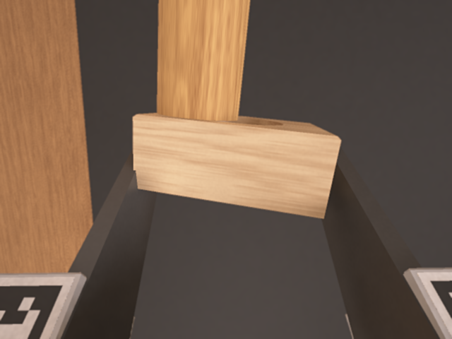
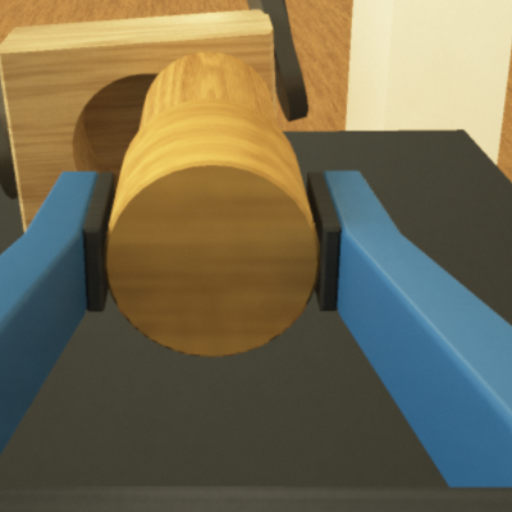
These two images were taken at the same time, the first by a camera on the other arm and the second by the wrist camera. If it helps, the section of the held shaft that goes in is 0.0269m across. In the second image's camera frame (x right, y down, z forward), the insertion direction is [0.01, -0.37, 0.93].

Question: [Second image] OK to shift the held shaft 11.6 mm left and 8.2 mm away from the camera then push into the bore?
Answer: Yes. It's already straight, so go ahead.
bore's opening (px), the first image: [237, 119]
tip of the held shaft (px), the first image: [198, 116]
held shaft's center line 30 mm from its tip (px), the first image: [204, 16]
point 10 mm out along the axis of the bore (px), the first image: [240, 90]
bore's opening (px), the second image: [150, 149]
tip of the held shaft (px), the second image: [208, 116]
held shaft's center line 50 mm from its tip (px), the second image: [210, 207]
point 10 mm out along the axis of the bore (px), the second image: [147, 165]
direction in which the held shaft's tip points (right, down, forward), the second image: [0.01, -0.37, 0.93]
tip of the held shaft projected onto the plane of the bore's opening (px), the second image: [208, 116]
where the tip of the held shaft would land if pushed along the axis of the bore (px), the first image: [198, 116]
